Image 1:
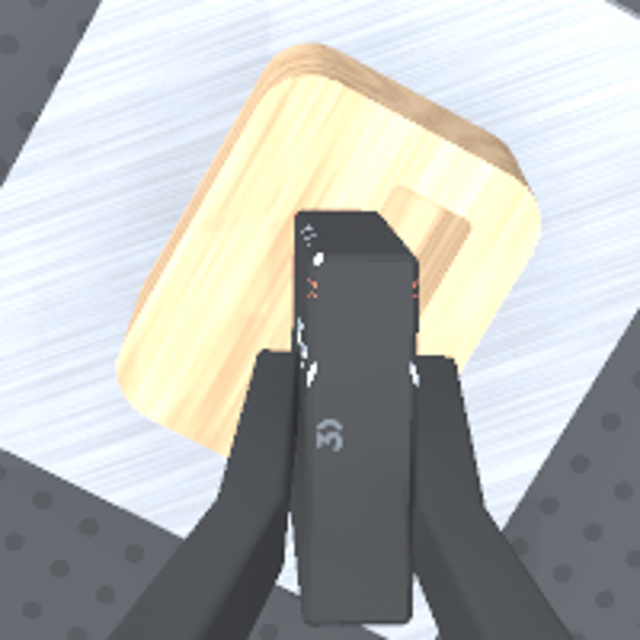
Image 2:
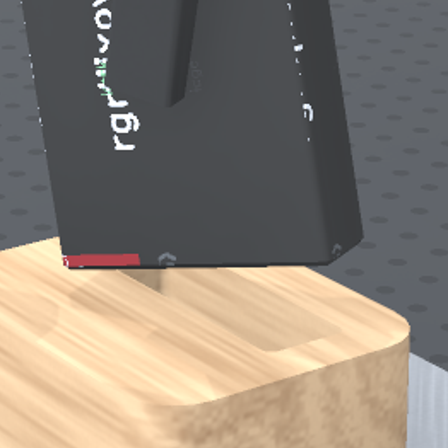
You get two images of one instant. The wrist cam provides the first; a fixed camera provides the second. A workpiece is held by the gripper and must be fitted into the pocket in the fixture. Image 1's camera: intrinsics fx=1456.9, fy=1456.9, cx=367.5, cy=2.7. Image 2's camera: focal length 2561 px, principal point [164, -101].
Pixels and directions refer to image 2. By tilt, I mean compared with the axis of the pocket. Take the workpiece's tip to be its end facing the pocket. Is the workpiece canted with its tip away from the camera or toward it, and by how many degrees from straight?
Tip toward the camera, 8°
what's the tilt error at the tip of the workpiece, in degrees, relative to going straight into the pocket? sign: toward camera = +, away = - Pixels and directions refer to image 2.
+8°
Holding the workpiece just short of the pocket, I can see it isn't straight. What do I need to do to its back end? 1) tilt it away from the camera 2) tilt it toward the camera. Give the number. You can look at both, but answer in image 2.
2
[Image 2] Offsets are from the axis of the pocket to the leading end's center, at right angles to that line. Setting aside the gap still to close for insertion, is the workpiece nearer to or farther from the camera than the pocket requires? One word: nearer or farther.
nearer
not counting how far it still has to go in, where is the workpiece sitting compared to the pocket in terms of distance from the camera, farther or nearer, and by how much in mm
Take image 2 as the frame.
nearer, 4.8 mm
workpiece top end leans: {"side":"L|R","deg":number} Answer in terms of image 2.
{"side":"L","deg":9}
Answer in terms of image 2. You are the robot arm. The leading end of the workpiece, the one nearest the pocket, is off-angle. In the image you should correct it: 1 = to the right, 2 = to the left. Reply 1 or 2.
2
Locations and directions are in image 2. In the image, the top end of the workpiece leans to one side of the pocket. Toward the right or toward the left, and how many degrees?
Toward the left, 9°
